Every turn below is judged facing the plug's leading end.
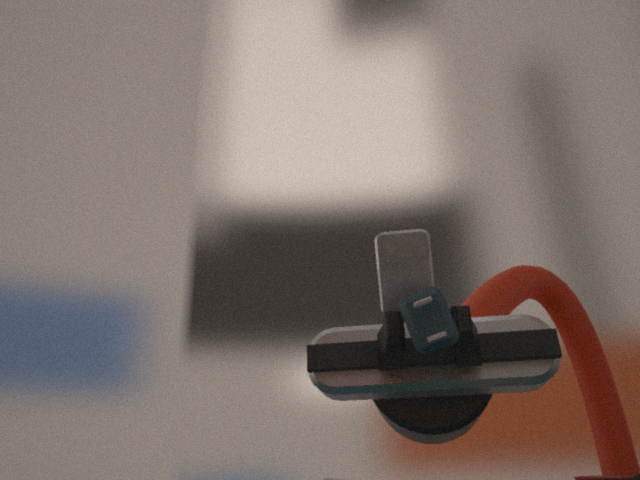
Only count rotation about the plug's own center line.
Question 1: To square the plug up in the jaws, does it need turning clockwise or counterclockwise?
Clockwise
